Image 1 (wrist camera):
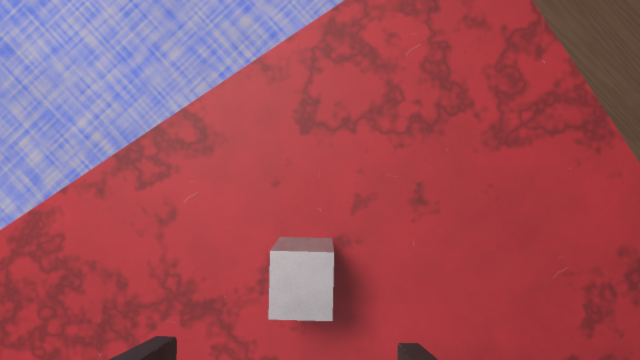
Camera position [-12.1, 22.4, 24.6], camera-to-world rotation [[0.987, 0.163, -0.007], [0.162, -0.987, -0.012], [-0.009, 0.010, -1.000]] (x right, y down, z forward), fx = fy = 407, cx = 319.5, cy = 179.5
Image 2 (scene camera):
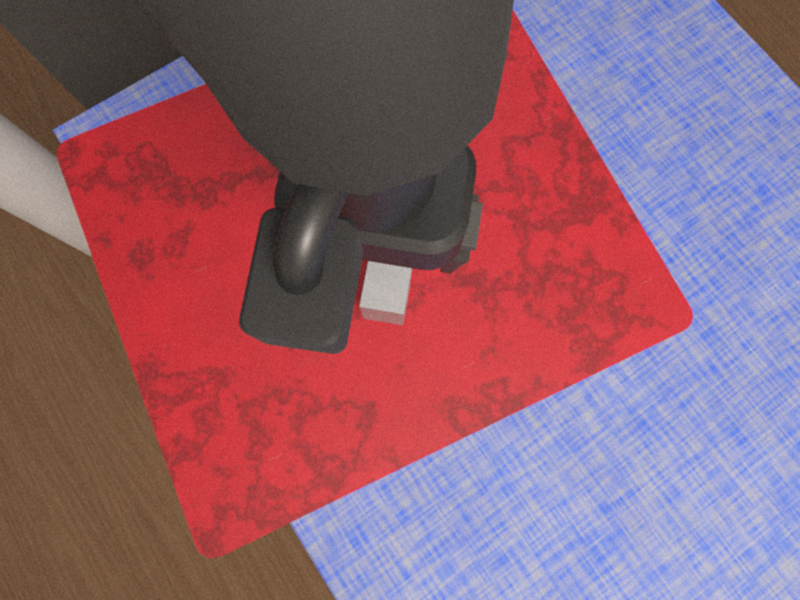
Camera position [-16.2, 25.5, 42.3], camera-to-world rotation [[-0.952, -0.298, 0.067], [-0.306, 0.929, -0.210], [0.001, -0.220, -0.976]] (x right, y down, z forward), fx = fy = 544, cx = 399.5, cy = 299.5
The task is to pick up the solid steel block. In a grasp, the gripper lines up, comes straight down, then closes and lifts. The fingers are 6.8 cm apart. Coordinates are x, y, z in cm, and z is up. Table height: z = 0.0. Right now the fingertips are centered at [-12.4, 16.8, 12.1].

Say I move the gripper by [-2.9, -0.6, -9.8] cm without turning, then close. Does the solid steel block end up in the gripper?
No.

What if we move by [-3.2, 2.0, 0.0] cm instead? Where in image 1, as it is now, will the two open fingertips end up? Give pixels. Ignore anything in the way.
[84, 270] and [305, 276]

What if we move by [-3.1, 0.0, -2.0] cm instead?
[112, 313] and [302, 318]

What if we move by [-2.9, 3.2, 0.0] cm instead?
[101, 235] and [322, 241]

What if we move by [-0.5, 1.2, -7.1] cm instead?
[224, 263] and [365, 267]

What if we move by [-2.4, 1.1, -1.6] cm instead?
[131, 289] and [326, 294]
